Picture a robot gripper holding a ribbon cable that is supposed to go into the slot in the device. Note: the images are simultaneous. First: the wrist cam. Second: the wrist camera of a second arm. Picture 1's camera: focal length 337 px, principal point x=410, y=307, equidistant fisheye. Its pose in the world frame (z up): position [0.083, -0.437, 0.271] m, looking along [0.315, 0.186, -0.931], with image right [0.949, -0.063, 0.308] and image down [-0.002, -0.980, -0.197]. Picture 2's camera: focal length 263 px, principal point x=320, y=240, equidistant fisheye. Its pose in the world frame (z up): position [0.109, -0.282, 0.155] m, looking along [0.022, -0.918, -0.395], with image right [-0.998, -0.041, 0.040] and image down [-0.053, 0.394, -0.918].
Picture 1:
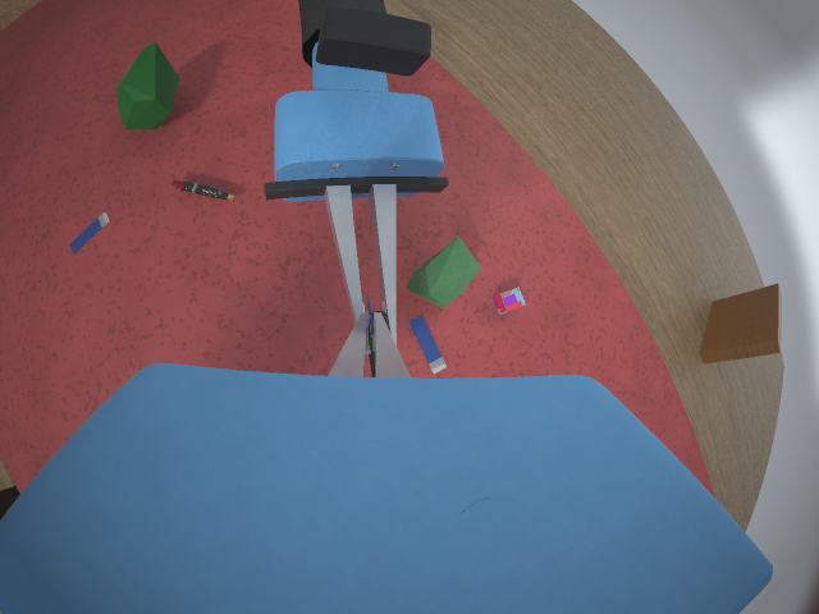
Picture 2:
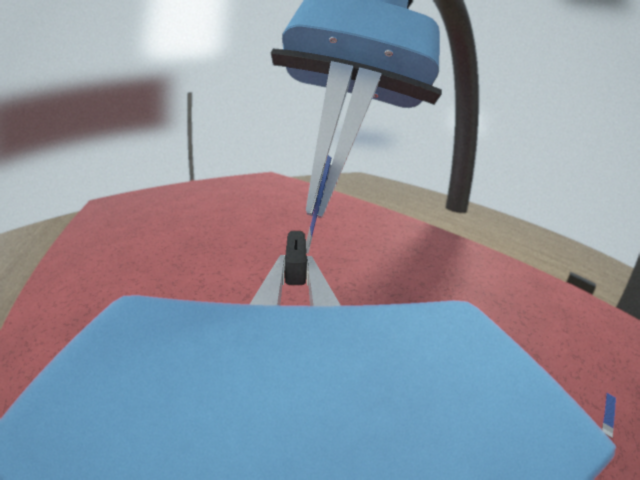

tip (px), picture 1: x=370, y=325
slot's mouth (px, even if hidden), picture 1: x=383, y=345
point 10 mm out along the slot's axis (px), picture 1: x=387, y=344
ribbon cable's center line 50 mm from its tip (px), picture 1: x=370, y=310
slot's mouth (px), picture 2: x=296, y=244
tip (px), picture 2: x=307, y=248
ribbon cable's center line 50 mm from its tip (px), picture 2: x=329, y=157
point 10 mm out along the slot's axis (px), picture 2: x=296, y=228
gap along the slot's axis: 3.2 mm
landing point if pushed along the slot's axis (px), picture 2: x=306, y=253
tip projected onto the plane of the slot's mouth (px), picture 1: x=369, y=325

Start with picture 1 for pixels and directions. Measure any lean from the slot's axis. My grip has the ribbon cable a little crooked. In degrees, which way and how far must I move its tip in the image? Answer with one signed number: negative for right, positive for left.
10.1°

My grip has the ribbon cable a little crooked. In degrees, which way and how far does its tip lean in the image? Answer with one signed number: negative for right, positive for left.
-10.1°

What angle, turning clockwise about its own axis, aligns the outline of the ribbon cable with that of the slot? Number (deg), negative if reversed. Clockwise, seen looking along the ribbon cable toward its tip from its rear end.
0.3

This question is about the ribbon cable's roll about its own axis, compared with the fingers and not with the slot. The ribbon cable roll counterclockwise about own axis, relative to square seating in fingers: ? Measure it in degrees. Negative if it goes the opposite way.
11.2

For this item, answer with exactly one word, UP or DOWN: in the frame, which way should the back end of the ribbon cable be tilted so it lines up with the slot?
UP

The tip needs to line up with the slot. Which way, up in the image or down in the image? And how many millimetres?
down, 10.7 mm

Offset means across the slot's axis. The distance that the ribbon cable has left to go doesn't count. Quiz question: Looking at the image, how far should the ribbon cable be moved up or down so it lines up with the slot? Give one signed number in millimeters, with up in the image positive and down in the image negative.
-10.7 mm

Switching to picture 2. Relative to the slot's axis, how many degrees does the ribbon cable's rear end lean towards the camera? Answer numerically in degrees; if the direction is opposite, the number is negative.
-0.6
